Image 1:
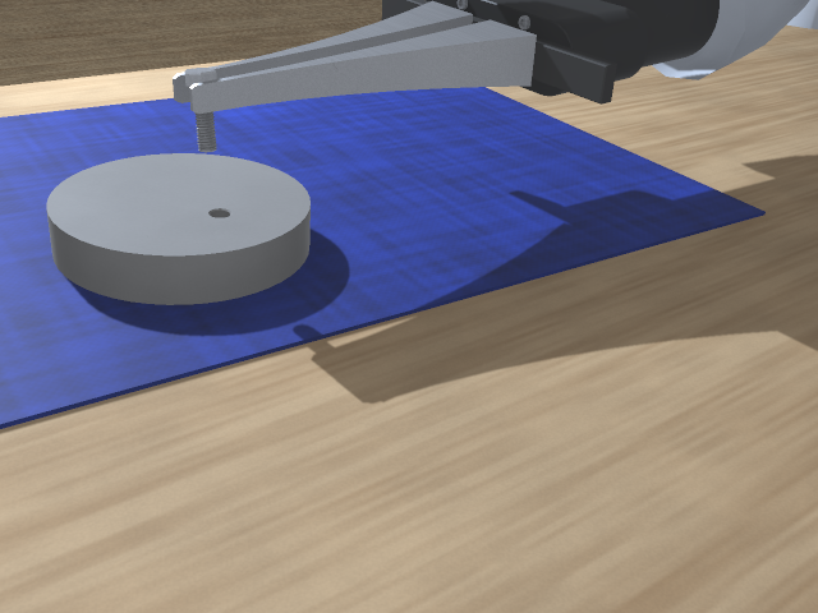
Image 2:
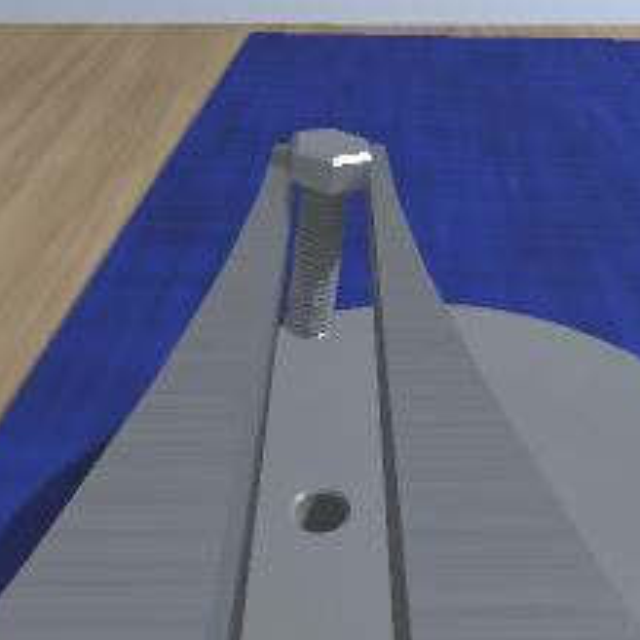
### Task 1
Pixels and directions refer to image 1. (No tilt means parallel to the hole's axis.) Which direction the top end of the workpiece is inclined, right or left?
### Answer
It is inclined to the left.

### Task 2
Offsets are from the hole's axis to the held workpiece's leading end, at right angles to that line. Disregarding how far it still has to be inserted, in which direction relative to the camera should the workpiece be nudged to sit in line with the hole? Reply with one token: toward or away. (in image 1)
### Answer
away

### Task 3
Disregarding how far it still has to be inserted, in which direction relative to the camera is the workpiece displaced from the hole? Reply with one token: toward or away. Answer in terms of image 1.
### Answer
toward

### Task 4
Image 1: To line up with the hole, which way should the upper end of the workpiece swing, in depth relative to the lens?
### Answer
Toward the lens

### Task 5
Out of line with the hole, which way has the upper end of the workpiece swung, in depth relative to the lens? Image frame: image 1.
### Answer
Away from the lens

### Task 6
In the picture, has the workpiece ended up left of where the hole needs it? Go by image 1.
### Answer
Yes
